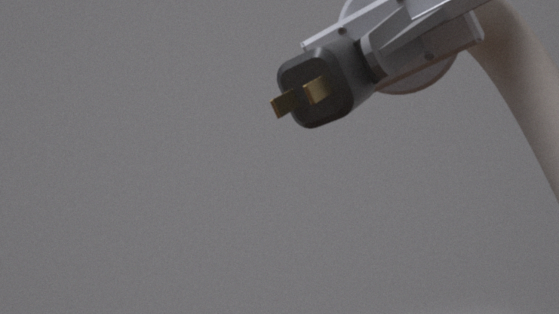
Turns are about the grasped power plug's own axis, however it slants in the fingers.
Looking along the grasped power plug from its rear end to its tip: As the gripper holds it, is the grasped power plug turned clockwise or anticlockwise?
Anticlockwise
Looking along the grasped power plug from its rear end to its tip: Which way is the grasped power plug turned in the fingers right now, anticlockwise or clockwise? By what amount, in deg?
3° anticlockwise
